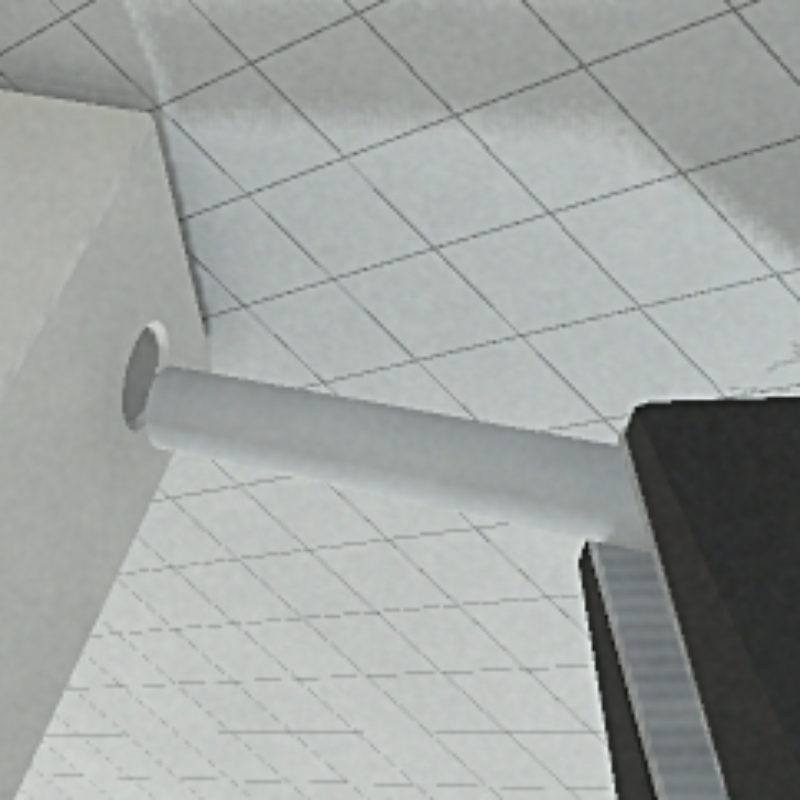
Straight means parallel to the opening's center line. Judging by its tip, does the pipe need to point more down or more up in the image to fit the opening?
up
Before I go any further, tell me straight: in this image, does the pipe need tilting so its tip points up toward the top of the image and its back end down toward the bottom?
Yes
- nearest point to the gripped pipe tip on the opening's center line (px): [181, 384]
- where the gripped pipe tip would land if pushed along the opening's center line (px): [130, 397]
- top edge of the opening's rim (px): [156, 329]
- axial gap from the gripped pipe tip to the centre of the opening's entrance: 3.0 mm
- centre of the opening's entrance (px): [146, 376]
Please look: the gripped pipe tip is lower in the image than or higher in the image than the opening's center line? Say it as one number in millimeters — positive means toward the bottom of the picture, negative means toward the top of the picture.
2.0
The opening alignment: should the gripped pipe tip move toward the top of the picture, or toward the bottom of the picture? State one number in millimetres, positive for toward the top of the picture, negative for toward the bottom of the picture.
2.0
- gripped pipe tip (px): [165, 406]
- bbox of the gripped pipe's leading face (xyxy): [145, 365, 185, 448]
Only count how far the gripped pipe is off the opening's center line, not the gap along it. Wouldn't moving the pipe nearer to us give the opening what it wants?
No
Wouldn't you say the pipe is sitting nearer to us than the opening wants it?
Yes
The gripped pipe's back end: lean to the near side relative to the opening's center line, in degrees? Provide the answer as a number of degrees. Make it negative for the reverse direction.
7.4
